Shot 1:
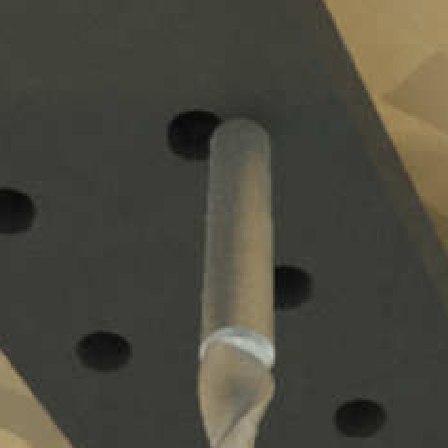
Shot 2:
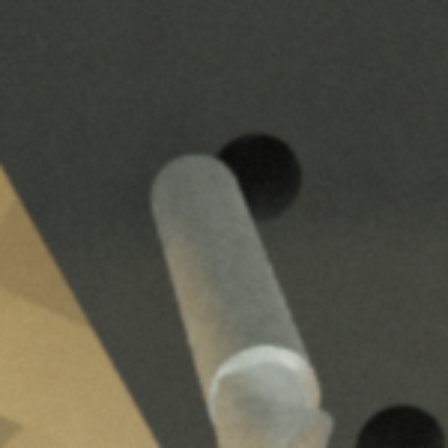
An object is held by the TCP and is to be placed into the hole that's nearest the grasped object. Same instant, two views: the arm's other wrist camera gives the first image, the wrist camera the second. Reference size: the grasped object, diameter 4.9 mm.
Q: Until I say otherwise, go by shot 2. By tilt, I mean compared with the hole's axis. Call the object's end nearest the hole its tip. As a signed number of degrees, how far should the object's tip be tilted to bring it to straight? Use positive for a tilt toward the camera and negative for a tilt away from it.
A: -2°

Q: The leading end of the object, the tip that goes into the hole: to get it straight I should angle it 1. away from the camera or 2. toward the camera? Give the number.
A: 1

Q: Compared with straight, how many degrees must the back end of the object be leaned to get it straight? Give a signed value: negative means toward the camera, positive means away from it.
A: -2°

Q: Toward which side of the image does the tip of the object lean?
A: Left

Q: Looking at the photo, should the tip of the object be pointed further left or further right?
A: It should be pointed further right.

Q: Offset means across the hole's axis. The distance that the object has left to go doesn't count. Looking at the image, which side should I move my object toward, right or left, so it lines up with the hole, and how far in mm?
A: Right, 3.6 mm

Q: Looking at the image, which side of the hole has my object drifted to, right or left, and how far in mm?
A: Left, 3.6 mm

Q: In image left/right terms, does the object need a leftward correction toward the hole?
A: No
